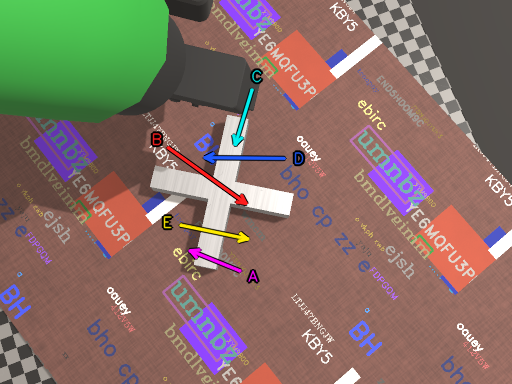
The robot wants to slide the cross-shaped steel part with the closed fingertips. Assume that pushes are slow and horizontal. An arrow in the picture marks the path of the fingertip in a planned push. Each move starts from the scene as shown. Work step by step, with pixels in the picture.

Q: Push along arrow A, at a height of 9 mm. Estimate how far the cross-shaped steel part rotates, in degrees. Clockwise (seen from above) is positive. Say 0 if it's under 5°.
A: Center of mass: (222, 192)
Path: (240, 270) to (190, 250)
Looking along the push, its line passes 51 mm left of the center of mass.
Pushing on the left turns it clockwise.
Answer: 27

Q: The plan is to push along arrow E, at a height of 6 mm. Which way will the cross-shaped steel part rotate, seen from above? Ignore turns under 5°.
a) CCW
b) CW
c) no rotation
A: Center of mass: (222, 192)
Path: (180, 225) to (247, 238)
Looking along the push, its line passes 31 mm right of the center of mass.
Pushing on the right turns it counterclockwise.
Answer: a
